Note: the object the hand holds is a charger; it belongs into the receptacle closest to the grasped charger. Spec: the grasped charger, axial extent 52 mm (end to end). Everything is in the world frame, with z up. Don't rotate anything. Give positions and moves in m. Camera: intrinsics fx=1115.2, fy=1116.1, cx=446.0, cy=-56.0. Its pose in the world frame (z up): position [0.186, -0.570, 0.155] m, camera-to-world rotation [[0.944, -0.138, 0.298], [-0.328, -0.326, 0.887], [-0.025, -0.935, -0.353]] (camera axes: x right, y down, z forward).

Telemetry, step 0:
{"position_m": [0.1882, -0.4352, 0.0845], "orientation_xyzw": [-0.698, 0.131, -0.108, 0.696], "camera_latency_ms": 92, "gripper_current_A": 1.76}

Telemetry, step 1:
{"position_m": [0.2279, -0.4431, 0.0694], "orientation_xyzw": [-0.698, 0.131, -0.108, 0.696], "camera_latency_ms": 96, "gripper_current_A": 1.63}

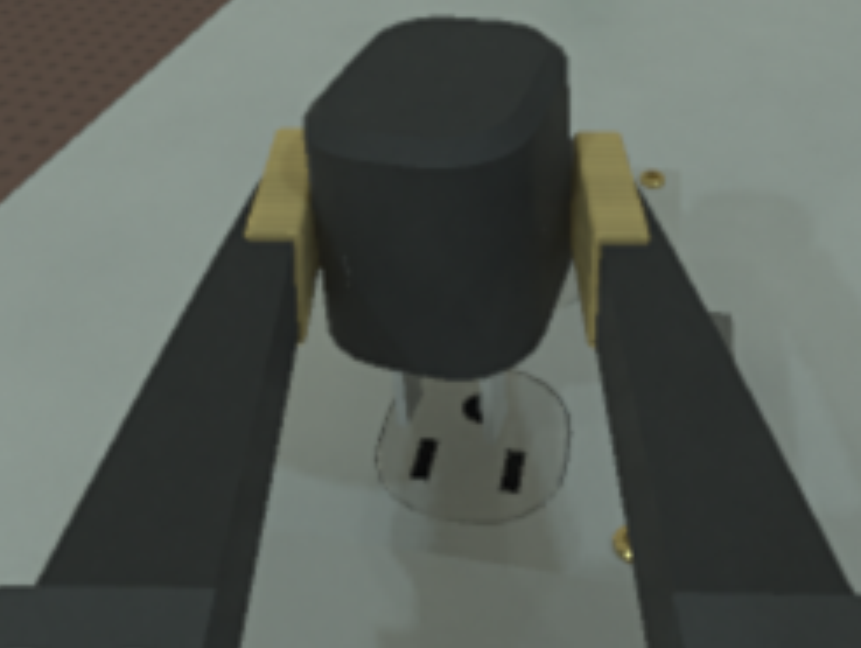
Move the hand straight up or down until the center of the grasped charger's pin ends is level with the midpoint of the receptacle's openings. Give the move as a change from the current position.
[0.0000, 0.0000, -0.0064]

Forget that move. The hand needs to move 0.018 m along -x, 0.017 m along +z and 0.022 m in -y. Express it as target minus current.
[-0.0180, -0.0220, 0.0170]

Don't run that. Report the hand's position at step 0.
[0.1882, -0.4352, 0.0845]
